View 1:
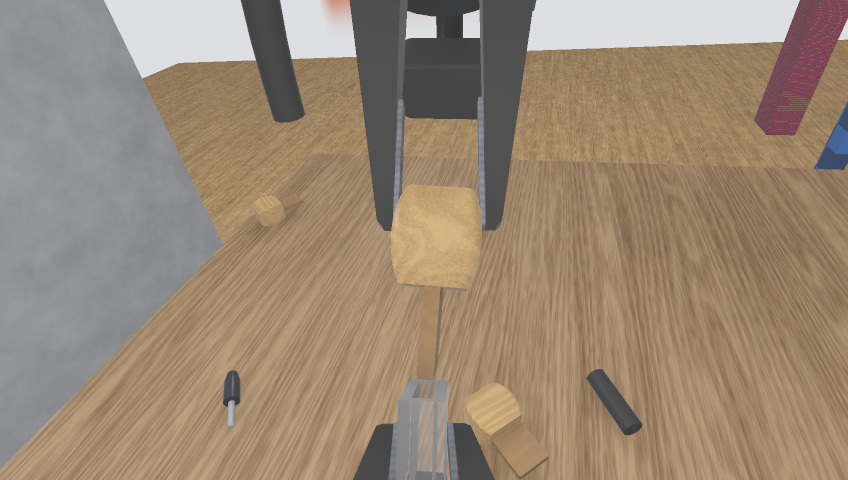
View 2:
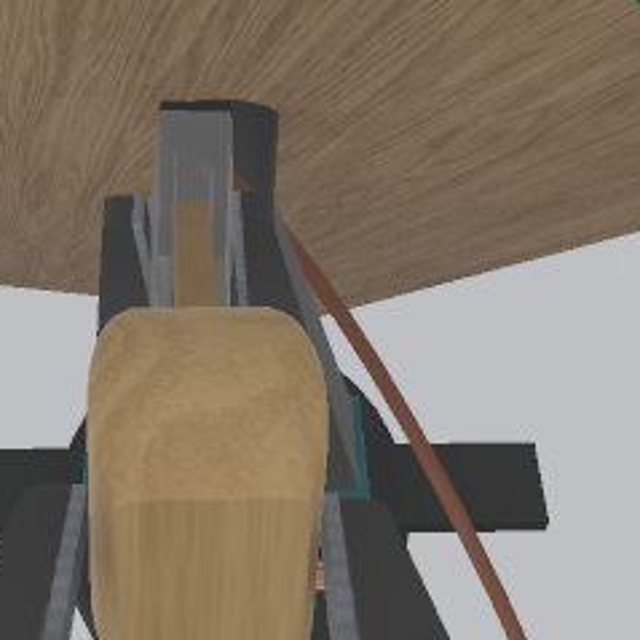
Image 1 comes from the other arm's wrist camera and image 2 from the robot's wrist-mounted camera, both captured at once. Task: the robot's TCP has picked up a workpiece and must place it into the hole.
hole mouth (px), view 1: (426, 389)
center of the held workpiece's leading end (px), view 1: (427, 373)
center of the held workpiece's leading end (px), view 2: (189, 262)

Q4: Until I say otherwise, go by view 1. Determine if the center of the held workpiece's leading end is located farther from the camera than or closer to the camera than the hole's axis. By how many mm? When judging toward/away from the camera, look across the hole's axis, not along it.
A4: farther, 5.8 mm

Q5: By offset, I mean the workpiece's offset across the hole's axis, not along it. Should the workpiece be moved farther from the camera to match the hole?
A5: No
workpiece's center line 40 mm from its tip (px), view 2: (206, 531)

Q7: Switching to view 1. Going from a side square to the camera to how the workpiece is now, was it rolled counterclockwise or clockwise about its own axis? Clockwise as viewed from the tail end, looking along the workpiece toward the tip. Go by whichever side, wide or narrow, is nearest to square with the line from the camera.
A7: clockwise
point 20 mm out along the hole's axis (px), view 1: (428, 304)
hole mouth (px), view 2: (190, 287)
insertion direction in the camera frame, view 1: [-0.03, 0.99, -0.14]

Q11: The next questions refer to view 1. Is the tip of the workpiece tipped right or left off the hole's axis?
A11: left
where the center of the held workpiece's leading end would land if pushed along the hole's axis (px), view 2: (190, 249)
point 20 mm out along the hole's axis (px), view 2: (188, 400)
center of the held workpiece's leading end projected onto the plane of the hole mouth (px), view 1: (427, 384)
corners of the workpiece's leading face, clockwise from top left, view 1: (423, 367), (436, 368), (432, 380), (416, 378)
